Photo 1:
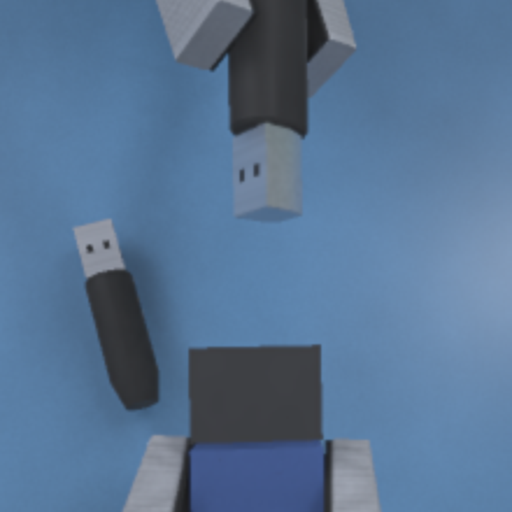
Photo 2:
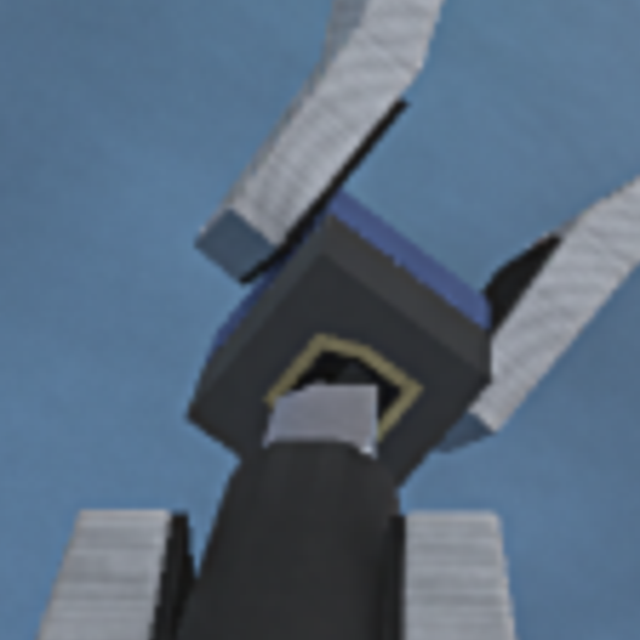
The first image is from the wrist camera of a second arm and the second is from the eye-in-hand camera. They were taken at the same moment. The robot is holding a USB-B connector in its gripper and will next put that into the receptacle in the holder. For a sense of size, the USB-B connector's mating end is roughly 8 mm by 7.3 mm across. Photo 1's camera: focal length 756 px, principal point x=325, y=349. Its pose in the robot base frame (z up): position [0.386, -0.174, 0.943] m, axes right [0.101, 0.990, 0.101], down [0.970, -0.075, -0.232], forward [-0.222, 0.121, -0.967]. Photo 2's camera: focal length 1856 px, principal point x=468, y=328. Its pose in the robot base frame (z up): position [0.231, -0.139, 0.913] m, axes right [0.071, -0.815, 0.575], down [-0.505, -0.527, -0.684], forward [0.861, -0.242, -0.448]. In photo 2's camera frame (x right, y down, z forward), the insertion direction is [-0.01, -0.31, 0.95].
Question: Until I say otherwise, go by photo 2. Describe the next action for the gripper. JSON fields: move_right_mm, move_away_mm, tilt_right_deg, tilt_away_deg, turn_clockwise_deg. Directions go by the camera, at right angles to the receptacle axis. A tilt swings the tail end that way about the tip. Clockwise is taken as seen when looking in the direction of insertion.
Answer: {"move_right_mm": 0.4, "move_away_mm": 4.4, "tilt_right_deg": 1, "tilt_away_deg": -2, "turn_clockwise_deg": 38}
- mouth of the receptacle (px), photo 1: x=257, y=347
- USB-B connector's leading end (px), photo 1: x=270, y=216
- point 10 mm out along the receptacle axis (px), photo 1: x=255, y=279
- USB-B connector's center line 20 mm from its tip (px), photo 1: x=268, y=80
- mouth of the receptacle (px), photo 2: x=338, y=399
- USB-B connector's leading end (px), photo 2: x=328, y=433
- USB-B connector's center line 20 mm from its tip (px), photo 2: x=300, y=557
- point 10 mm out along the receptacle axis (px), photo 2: x=331, y=444
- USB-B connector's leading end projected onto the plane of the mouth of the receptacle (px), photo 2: x=341, y=350
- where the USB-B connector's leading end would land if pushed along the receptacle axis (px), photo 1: x=273, y=346
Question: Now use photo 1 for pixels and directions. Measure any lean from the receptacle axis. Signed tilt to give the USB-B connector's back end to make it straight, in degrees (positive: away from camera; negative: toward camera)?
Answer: -2°
